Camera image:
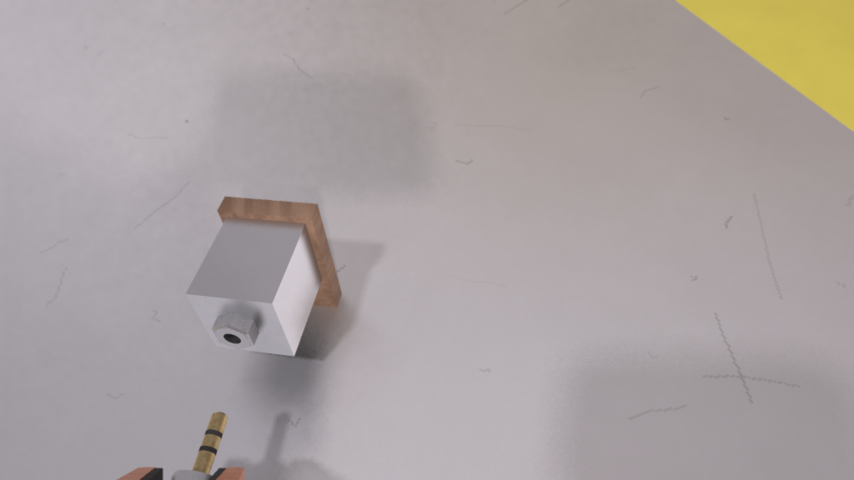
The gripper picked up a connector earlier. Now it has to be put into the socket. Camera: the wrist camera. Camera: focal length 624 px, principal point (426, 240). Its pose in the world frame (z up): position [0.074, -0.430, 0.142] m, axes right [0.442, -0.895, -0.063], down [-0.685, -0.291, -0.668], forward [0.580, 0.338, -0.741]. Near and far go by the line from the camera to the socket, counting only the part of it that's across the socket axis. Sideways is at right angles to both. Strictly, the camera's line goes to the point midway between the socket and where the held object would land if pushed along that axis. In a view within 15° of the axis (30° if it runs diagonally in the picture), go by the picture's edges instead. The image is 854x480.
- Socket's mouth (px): (232, 338)
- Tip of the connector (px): (220, 414)
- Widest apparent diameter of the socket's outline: 18 px
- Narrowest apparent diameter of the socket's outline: 8 px
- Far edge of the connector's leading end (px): (219, 416)
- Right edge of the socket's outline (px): (240, 341)
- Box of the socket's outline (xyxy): [223, 333, 241, 343]
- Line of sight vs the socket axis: 63°
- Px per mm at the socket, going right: 4.5
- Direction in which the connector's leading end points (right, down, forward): [0.10, -0.74, 0.66]
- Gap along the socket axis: 16.8 mm
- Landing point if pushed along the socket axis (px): (249, 347)

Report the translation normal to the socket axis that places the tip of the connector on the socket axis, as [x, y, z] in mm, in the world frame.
[-0.9, 3.1, 2.9]

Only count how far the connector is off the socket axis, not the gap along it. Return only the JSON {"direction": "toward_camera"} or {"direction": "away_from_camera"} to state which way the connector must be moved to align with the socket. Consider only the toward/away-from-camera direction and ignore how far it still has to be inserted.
{"direction": "toward_camera"}

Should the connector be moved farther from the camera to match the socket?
No

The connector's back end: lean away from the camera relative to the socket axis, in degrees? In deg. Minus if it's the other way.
-2

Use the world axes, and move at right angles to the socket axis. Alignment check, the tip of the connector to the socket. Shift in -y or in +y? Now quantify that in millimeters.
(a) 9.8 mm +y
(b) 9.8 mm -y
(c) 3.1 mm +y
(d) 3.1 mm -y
c

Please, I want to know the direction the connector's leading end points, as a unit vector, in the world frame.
[0.94, 0.35, 0.00]
